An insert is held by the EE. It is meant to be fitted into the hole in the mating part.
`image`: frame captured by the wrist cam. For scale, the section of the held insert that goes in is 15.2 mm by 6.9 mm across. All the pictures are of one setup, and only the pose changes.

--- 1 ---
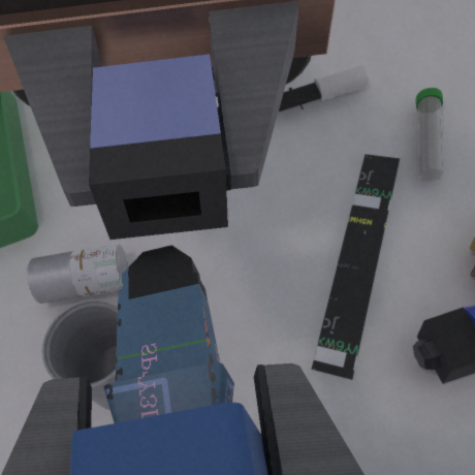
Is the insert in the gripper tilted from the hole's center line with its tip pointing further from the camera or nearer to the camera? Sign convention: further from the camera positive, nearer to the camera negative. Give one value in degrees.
1
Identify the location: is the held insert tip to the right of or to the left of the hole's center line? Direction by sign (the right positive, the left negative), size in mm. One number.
-1.4
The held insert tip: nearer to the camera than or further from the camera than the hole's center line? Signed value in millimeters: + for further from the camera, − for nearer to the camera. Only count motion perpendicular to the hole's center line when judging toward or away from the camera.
0.8

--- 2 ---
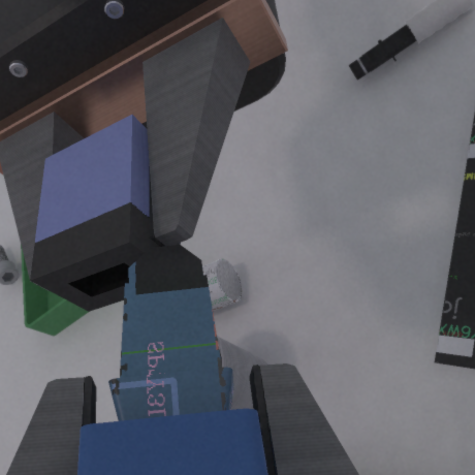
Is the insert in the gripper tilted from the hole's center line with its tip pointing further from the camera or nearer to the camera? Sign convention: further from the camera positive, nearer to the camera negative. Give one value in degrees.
1
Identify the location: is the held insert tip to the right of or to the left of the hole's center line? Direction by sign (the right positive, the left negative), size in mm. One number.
13.3
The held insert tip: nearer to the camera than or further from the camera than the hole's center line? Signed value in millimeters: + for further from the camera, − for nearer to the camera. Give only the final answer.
-14.8

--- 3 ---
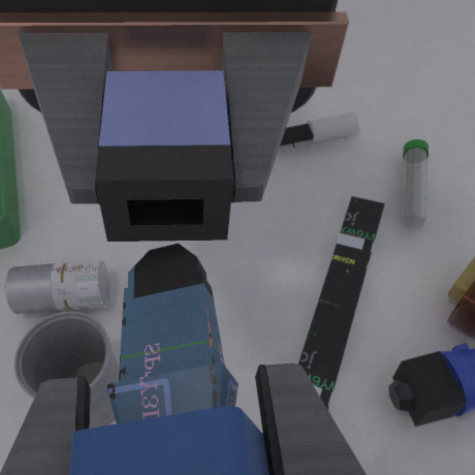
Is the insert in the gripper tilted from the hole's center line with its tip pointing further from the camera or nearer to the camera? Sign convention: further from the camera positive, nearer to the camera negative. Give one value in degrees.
-4
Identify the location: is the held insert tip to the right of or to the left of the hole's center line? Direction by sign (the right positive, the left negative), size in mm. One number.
0.1
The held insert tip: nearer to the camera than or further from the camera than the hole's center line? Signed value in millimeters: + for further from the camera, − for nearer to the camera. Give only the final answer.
0.8

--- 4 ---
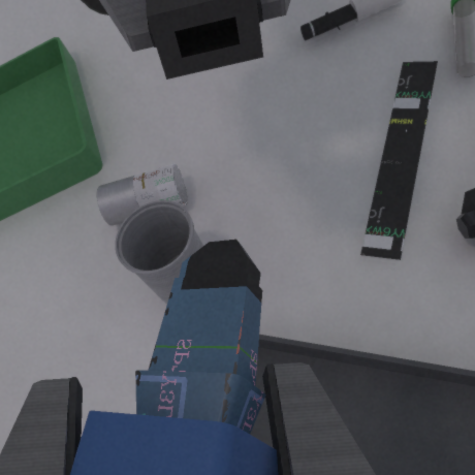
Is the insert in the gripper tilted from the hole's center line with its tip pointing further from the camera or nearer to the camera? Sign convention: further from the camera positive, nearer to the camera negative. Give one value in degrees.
-4
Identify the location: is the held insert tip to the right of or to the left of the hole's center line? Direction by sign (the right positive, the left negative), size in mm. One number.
-2.3
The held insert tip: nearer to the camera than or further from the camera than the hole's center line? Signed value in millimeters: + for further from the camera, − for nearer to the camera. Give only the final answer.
1.2

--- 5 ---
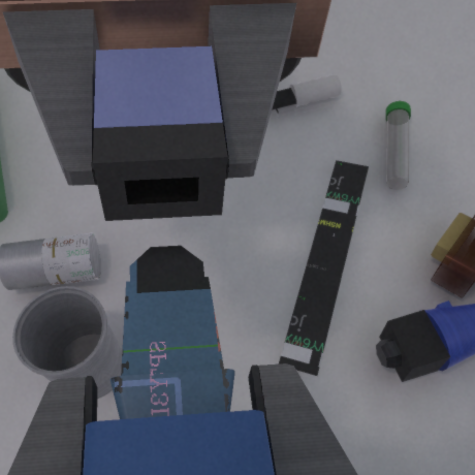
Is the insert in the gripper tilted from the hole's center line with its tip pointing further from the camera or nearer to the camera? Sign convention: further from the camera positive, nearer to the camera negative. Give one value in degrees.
0
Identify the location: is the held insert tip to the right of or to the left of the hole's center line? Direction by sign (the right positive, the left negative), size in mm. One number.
0.0
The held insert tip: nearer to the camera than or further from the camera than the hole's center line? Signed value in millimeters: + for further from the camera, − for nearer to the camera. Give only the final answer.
0.0

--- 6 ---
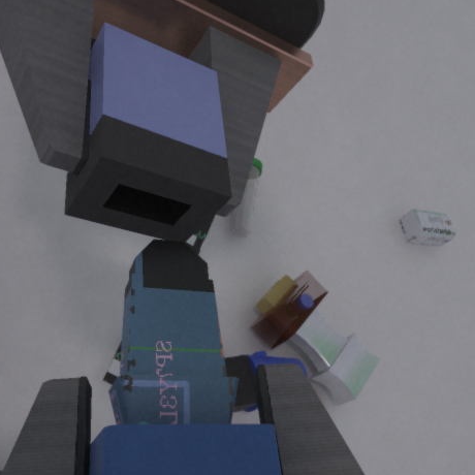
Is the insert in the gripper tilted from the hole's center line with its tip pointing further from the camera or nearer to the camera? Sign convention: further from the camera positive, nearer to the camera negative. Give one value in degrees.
-3
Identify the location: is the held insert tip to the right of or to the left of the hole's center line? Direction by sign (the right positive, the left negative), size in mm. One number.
3.8
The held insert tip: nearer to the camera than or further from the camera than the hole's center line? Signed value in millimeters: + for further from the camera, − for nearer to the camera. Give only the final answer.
4.3

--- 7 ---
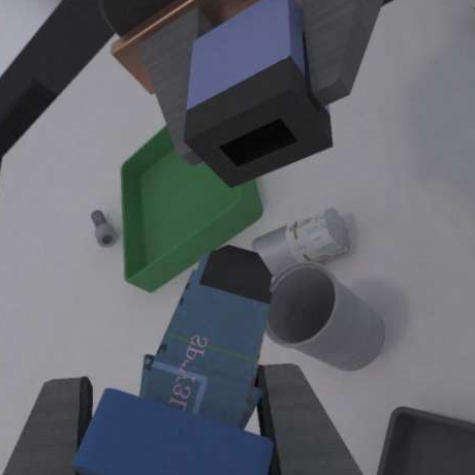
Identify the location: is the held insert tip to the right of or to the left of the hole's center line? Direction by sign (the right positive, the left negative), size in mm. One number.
-3.3
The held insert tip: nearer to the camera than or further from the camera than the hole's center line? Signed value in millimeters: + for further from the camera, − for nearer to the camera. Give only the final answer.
2.3
